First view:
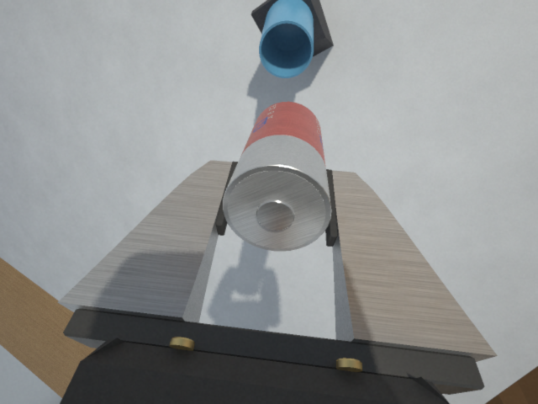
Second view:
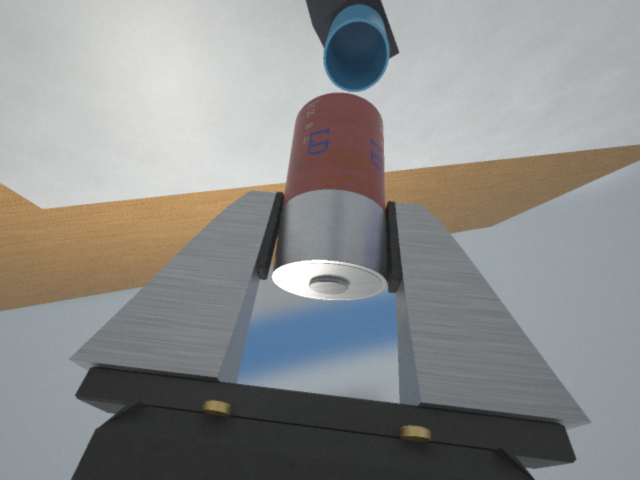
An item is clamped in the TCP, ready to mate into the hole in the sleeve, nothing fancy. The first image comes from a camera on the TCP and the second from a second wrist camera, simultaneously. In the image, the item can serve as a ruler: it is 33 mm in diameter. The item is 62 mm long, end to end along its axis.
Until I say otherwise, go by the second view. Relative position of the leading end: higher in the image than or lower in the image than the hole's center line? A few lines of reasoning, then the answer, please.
Leading end at [338, 130], hole at [355, 57]
Gap along the axis ≈ 89.1 mm
Pushed straight in, it lands at [346, 60]
Its miss has a component of 2.4 px down in the image
Scale that way ≈ 1.95 px/mm
Offset = 2.4 / 1.95 = 1.2 mm
Final answer: lower

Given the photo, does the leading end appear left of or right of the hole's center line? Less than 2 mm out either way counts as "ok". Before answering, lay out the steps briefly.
Leading end at [338, 130], hole at [355, 57]
Gap along the axis ≈ 89.1 mm
Pushed straight in, it lands at [346, 60]
Its miss has a component of 9.4 px left
Scale that way ≈ 1.75 px/mm
Offset = 9.4 / 1.75 = 5.4 mm
Final answer: left

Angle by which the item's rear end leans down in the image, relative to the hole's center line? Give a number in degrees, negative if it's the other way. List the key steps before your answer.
Leading end at [338, 130]
50 mm back along its center line: [330, 249]
If it were straight, that would be at [328, 216]
The difference has a component of 39.0 px down in the image
At about 2.54 px/mm, that's 39.0 / 2.54 = 15.4 mm
Its rear end leans asin(15.4 / 50) = 18° that way, so its leading end points up in the image
Final answer: 18

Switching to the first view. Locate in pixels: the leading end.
[286, 136]

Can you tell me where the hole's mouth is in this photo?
[285, 51]

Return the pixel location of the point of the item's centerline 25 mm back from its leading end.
[283, 159]

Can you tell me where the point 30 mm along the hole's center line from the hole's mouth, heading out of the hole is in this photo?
[283, 74]

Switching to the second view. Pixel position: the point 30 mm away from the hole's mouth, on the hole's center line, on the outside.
[355, 75]

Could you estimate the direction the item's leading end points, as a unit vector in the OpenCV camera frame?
[0.08, -0.89, 0.45]

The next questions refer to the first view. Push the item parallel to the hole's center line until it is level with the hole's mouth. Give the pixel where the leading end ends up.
[293, 50]

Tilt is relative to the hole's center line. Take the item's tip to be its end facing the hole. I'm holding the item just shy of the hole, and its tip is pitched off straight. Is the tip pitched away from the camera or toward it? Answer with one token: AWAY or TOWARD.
AWAY

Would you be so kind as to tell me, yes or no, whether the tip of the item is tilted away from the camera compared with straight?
Yes

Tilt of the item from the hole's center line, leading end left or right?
right

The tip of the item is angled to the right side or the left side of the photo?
It is angled to the right side.
